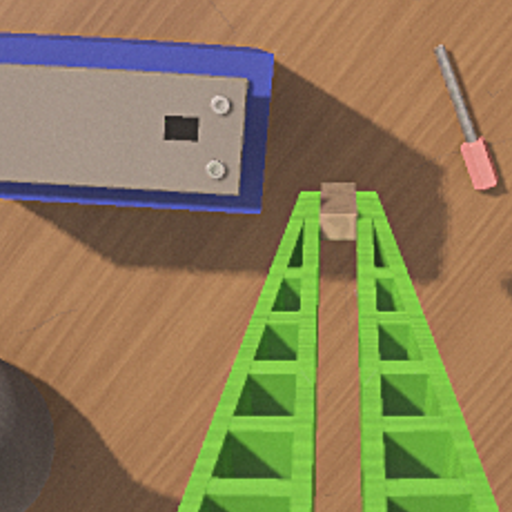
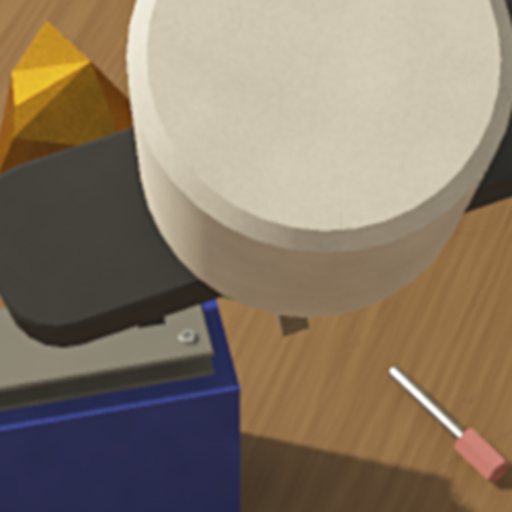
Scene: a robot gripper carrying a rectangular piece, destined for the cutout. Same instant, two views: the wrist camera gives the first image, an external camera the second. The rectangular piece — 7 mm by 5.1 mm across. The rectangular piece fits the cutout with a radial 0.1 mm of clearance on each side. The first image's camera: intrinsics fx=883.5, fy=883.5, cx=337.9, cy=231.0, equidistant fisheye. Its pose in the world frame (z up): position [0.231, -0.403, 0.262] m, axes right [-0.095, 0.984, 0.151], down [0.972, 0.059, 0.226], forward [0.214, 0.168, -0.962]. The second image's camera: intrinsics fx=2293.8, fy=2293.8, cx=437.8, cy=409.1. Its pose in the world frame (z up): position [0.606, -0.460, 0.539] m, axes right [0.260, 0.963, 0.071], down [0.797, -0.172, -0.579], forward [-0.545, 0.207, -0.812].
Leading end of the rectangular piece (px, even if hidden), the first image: [338, 193]
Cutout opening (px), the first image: [181, 128]
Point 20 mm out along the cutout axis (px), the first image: [179, 140]
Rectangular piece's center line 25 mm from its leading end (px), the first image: [338, 222]
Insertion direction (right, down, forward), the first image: [-0.15, -0.23, 0.96]
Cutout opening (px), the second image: [150, 318]
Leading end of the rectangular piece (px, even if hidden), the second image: [293, 325]
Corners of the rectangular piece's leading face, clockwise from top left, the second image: [279, 323], [302, 315], [307, 328], [284, 336]
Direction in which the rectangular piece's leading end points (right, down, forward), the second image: [0.06, 0.51, 0.86]
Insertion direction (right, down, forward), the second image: [-0.07, 0.58, 0.81]
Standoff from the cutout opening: 2 mm
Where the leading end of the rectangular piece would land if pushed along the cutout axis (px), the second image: [293, 330]
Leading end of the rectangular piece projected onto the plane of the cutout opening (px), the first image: [336, 191]
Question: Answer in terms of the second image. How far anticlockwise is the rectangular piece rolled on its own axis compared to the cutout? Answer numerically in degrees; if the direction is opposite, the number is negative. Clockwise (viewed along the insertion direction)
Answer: 5.6
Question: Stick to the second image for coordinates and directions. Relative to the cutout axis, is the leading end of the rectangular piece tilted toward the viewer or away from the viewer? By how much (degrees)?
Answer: Can't tell exactly from this view: somewhere between 8.0° toward and 21.0° away. I'd look again from closer, or from another side.
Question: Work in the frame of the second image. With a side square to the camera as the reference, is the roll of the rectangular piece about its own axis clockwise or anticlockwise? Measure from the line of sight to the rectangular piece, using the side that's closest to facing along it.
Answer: Anticlockwise
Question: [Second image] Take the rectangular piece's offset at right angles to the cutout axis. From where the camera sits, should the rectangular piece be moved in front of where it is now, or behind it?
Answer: behind
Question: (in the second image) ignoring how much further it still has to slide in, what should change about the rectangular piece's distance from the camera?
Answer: make it farther
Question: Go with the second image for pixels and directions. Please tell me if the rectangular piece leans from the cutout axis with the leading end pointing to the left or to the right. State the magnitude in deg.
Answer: Hard to tell from this view: probably between 7.0° left and 21.0° right. A closer look or another angle would help.
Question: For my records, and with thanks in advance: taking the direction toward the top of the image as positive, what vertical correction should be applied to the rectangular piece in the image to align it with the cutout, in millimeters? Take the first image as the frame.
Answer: +15 mm
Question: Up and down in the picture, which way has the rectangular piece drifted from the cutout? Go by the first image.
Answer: Down
